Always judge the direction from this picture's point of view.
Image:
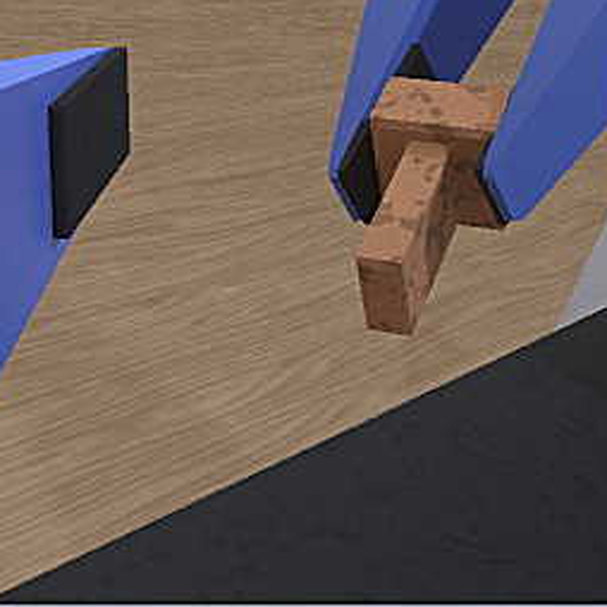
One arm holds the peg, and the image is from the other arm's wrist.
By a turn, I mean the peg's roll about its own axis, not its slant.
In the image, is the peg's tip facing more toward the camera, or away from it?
Toward
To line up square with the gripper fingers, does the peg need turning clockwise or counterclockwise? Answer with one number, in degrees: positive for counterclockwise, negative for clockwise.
15
